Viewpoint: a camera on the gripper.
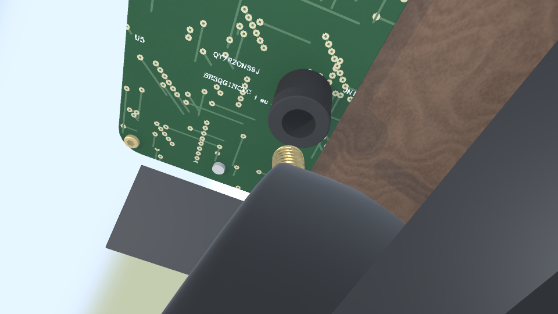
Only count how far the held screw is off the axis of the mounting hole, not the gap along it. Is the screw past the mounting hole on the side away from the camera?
Yes
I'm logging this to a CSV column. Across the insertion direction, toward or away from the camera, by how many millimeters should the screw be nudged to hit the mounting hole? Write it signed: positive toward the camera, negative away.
2.8
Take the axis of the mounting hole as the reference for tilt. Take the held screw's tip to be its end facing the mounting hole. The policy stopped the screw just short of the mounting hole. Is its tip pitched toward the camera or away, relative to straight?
Its tip is pitched away from the camera.
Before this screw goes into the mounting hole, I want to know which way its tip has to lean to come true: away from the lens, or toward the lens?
Toward the lens
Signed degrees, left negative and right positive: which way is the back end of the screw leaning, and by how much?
+7°
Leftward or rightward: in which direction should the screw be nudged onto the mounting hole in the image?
Rightward
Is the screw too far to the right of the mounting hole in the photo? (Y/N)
N
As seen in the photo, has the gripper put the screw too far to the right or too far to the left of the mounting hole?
It has put it too far to the left.
